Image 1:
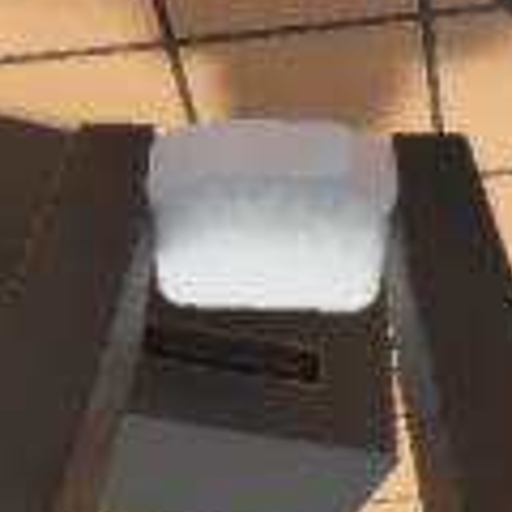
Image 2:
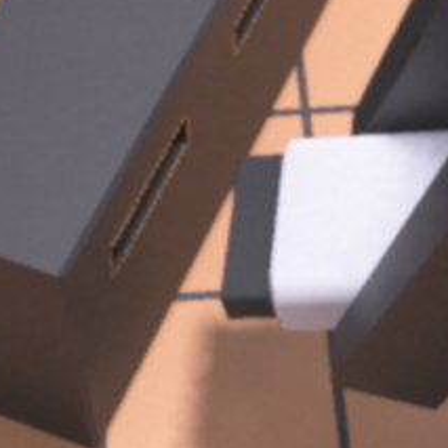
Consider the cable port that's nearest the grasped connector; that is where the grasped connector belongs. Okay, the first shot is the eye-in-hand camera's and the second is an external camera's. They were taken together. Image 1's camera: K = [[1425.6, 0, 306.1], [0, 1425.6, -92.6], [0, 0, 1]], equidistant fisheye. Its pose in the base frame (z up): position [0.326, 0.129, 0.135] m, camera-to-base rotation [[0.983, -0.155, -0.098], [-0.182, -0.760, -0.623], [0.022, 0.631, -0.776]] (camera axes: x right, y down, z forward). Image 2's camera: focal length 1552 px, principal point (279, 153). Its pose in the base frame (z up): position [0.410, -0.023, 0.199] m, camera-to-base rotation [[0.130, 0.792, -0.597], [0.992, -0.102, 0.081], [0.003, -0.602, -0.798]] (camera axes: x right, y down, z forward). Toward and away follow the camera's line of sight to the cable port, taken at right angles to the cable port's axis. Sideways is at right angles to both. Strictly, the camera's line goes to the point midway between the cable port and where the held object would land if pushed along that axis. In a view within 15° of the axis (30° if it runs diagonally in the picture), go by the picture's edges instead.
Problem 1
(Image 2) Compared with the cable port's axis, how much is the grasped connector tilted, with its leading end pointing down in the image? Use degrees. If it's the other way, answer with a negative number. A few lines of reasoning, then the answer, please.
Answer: Leading end at (233, 235)
20 mm back along its center line: (385, 228)
If it were straight, that would be at (378, 284)
The difference has a component of 54.9 px up in the image
At about 7.87 px/mm, that's 54.9 / 7.87 = 7.0 mm
Its rear end leans asin(7.0 / 20) = 20° that way, so its leading end points down in the image
Final answer: 20
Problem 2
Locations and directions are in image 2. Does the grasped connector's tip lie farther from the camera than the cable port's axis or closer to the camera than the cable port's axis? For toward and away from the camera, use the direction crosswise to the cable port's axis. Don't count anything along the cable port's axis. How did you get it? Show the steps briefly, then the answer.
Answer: Image 2: leading end at (233, 235), cable port at (150, 193)
Image 1: leading end at (268, 292), cable port at (233, 353)
Let g be the gap along the axis, d the offset away from image 2's camera, and s the offset downward in image 2
s ≈ 1.7 mm
In image 2 it looks 11.9 mm out along the axis: 0.96 g + 0.29 d = 11.9
In image 1 it looks 0.1 mm across the axis (right is positive): -0.82 d + 0.57 s = 0.1
Solving: g = 12.1 mm, d = 1.1 mm
Final answer: Farther
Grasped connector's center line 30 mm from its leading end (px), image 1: (272, 178)
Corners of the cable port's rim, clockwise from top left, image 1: (145, 319), (319, 350), (321, 386), (143, 356)
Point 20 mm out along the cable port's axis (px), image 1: (281, 267)
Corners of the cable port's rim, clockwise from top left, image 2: (186, 114), (187, 140), (113, 276), (109, 251)
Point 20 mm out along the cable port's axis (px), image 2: (292, 241)
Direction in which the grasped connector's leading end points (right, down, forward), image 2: [-0.98, 0.05, 0.21]
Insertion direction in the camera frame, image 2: [-0.93, -0.30, 0.22]
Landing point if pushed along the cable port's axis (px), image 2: (148, 207)
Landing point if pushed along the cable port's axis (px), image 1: (240, 343)
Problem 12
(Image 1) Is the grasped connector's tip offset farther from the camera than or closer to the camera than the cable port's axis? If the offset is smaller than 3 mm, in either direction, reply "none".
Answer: none
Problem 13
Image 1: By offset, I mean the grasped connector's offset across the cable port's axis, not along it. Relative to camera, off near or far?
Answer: Far
